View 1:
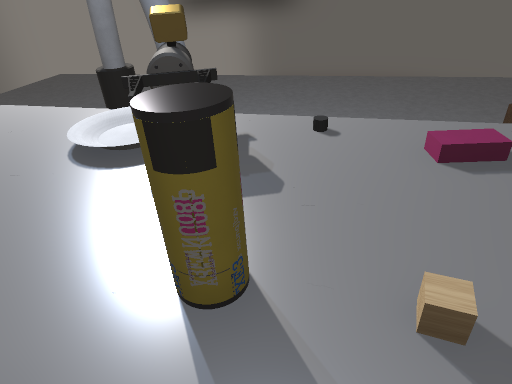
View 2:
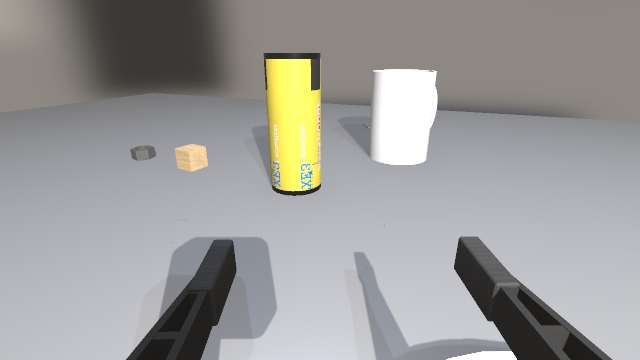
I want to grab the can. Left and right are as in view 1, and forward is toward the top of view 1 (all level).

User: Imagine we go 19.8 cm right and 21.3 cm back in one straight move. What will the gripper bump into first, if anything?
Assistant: Nothing
